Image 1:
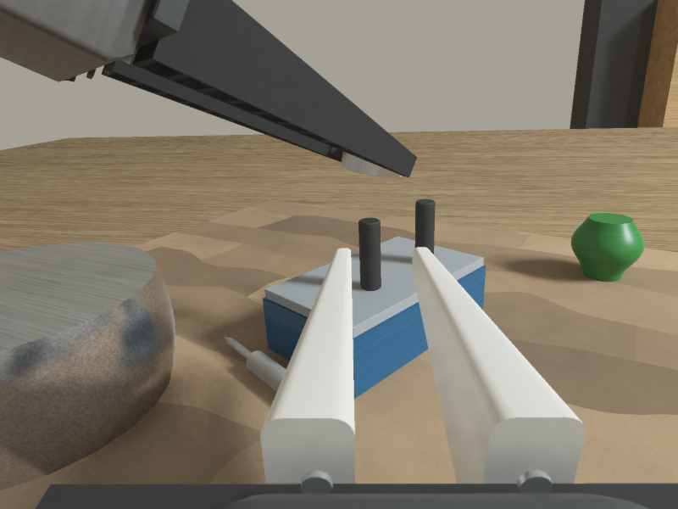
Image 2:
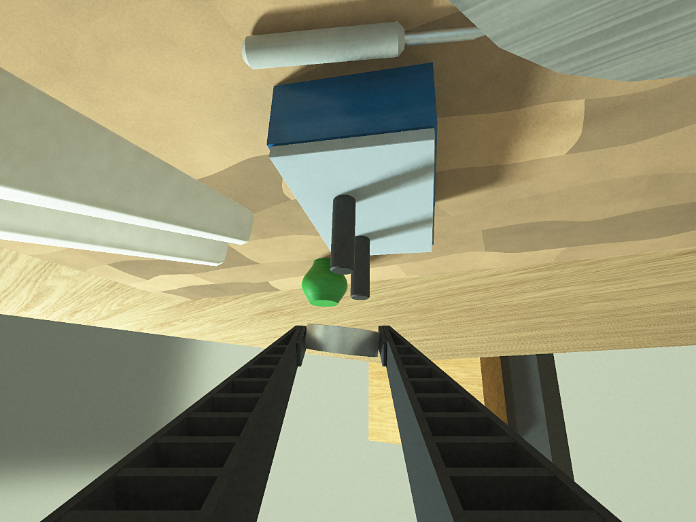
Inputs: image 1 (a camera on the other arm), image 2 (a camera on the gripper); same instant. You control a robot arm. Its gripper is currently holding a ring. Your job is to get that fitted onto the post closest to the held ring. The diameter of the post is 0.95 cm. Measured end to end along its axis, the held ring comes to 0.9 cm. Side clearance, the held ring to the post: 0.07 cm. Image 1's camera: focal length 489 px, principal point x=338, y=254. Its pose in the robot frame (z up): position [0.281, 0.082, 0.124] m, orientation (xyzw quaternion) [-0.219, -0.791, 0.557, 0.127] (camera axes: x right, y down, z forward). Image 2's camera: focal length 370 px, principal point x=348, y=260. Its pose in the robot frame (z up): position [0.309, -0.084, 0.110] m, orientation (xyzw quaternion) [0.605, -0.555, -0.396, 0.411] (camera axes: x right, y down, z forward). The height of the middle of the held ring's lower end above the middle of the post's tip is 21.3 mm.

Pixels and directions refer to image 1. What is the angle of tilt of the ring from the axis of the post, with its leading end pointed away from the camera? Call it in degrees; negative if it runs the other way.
-1
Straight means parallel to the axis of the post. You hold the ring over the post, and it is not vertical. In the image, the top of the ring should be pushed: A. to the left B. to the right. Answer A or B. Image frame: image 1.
A
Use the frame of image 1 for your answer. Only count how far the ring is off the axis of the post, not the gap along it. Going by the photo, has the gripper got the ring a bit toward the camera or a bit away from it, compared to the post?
A bit away from the camera, 3 mm.
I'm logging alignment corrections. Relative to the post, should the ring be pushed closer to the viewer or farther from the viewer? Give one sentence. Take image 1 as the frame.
It should be pushed closer to the viewer.
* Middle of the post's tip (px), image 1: x=369, y=220
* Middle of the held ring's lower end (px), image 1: x=373, y=169
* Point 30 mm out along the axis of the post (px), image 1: x=367, y=150
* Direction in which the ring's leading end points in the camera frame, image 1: [-0.14, 0.93, 0.34]
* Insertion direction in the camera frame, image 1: [0.04, 0.94, 0.35]
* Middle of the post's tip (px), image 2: x=342, y=271
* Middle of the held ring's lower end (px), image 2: x=343, y=327
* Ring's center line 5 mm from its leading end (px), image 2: x=342, y=341
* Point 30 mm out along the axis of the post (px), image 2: x=339, y=349
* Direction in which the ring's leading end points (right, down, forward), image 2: [0.12, -0.97, 0.20]
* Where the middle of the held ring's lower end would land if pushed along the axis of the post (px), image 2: x=345, y=274
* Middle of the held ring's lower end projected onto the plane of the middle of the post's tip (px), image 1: x=374, y=218
